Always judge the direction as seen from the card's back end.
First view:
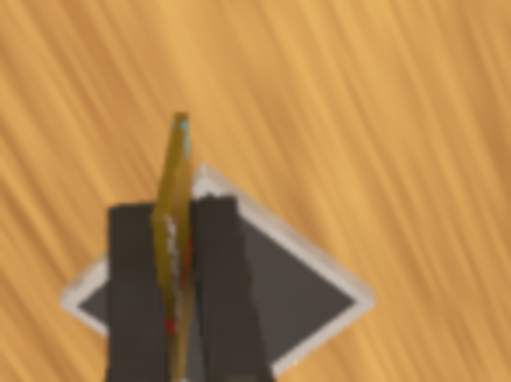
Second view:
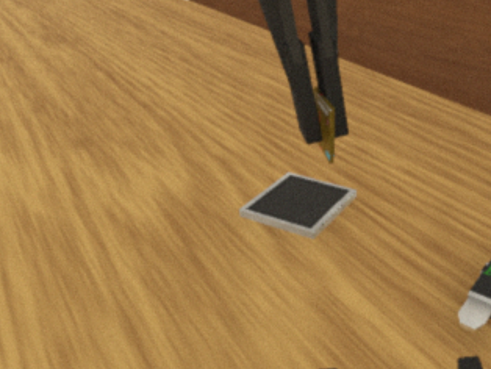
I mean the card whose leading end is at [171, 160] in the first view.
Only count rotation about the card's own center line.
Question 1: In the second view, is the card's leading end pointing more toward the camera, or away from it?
toward
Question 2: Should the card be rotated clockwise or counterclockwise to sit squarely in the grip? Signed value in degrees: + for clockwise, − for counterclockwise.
11
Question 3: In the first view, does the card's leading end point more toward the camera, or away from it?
toward
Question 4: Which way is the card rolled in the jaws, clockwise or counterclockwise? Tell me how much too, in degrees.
counterclockwise, 11 deg
